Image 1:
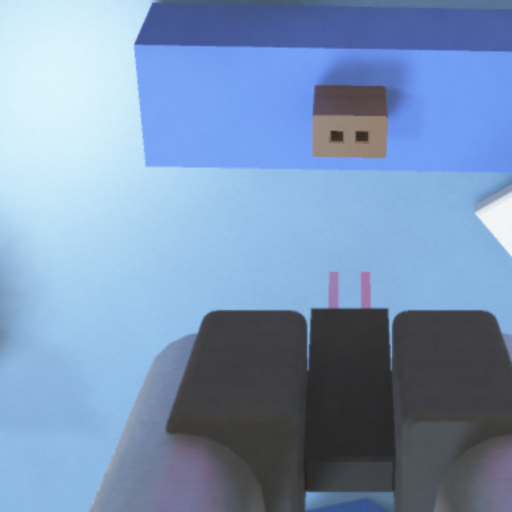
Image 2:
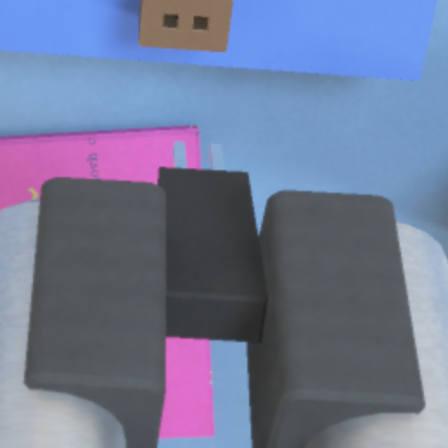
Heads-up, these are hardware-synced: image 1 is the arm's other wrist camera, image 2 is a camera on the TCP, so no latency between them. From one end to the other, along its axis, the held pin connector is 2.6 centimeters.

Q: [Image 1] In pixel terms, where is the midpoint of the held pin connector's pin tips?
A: [349, 275]
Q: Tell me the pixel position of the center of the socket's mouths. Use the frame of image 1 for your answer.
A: [349, 137]
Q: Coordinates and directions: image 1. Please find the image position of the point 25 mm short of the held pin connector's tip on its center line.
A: [349, 468]
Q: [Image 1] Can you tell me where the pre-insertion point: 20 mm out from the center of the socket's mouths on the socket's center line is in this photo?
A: [349, 229]
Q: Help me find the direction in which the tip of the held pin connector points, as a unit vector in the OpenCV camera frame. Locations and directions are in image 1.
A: [0.00, -0.47, 0.89]
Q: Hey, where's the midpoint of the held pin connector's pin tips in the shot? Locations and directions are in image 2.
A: [197, 147]
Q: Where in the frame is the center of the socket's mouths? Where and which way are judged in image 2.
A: [185, 23]
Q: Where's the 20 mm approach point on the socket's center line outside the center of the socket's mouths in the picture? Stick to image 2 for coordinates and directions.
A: [193, 106]
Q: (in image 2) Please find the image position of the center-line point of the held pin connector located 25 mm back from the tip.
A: [212, 312]
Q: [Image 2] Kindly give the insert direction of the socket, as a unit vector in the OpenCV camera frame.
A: [0.05, -0.47, 0.88]
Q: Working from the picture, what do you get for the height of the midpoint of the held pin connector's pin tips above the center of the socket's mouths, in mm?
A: 28.1 mm
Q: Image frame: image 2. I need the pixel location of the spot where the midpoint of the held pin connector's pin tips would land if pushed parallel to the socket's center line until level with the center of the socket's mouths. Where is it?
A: [185, 22]
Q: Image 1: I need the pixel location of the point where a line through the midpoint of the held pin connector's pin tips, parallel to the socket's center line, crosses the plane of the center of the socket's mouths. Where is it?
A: [349, 137]
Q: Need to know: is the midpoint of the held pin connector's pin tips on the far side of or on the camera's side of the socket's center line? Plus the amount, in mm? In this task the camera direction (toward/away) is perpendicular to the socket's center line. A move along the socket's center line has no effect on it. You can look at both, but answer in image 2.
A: 0.0 mm
